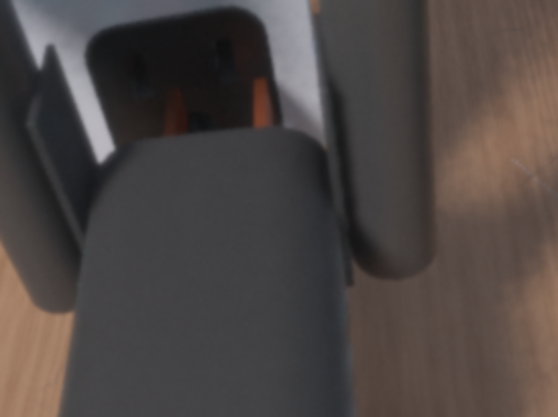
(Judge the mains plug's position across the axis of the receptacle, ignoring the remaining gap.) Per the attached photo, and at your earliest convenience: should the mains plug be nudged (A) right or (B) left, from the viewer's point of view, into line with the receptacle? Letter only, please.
B

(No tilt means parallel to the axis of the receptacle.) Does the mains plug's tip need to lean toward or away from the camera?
It needs to lean away from the camera.

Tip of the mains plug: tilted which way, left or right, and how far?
6° to the right

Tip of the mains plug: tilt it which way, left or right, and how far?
6° to the left

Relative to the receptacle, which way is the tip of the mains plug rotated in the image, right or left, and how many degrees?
Right, 6 degrees

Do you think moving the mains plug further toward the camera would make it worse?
No

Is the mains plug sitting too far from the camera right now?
Yes

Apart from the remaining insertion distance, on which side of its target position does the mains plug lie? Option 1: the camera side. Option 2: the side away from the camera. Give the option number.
2
